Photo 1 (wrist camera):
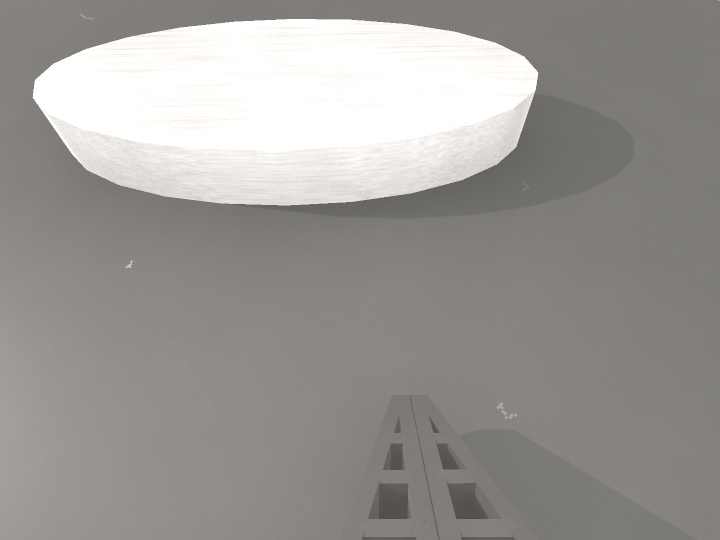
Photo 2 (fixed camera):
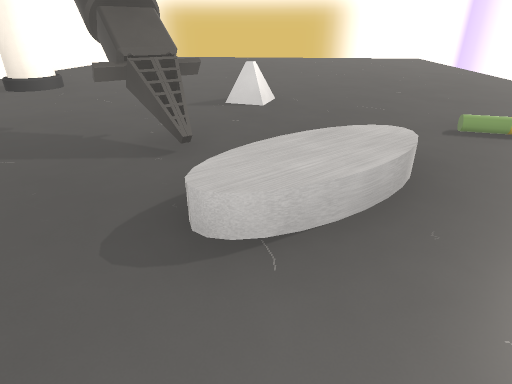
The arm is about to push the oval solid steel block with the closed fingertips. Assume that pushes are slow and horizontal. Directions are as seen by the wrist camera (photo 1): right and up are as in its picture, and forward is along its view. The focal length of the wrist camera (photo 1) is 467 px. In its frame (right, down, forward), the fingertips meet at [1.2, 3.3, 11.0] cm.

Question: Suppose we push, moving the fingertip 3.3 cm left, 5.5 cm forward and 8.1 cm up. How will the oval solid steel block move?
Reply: It slides along with almost no turn.

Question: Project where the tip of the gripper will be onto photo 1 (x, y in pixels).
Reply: [300, 133]

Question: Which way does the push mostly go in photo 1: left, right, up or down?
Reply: up

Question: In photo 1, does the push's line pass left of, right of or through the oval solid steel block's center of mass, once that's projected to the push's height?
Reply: Through it
